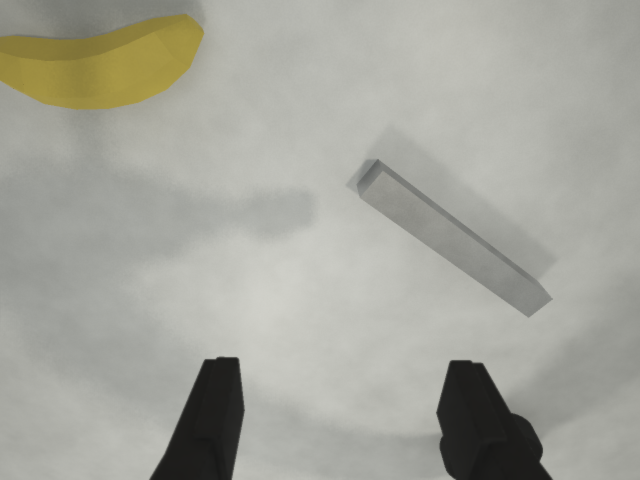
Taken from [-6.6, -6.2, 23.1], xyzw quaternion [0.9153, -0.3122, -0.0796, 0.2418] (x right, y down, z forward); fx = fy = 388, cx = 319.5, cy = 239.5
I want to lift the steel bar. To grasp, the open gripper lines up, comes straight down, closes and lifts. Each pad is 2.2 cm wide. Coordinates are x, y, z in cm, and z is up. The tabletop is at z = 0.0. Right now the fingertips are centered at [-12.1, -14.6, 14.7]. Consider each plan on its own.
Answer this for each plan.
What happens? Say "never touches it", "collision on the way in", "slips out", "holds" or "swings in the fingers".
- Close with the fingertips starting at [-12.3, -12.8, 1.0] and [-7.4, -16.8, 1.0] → collision on the way in
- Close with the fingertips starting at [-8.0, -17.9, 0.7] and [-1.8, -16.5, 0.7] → collision on the way in
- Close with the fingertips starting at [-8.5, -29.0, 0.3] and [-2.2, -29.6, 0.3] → swings in the fingers
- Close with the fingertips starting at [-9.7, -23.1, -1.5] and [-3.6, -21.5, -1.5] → collision on the way in
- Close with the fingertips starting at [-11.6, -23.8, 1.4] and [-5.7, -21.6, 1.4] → holds
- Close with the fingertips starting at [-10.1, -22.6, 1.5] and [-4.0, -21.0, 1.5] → holds
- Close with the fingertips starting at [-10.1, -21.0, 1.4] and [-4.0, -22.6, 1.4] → holds
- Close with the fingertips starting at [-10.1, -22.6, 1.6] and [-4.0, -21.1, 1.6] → holds
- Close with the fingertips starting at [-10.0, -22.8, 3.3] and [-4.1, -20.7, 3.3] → never touches it
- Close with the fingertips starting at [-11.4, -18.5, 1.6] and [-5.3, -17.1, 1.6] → holds
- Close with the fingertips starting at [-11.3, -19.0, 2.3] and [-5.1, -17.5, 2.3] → never touches it
